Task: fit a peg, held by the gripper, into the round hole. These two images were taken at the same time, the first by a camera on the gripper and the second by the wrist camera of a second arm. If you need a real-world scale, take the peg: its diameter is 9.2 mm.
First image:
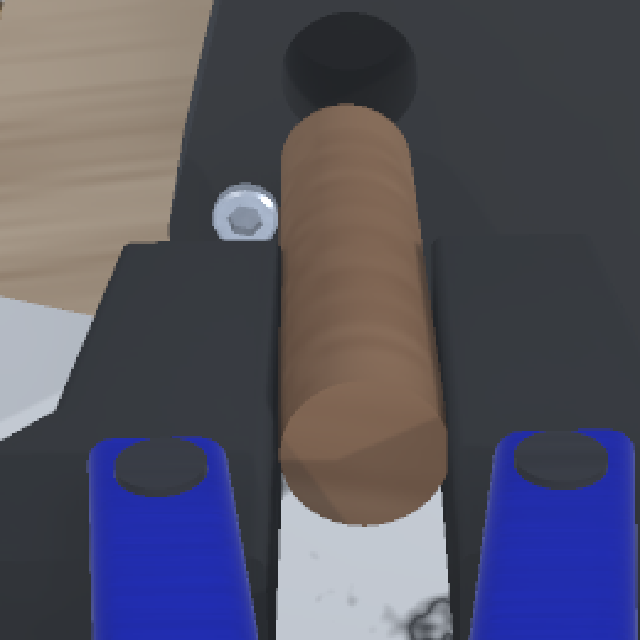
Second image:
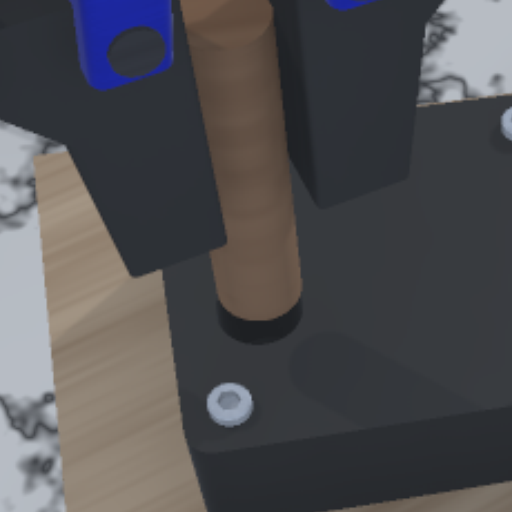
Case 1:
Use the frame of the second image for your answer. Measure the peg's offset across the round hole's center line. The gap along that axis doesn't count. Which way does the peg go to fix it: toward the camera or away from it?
Away from the camera, 3.2 mm.
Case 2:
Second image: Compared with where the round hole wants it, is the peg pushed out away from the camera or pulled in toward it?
Pulled in
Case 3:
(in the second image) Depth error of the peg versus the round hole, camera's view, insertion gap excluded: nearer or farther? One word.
nearer
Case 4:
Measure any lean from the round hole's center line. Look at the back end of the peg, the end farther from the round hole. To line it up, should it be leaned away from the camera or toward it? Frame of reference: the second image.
Toward it
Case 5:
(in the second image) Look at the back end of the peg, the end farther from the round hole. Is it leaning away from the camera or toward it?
Away
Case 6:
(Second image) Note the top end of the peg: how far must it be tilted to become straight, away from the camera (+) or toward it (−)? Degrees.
-1.6°
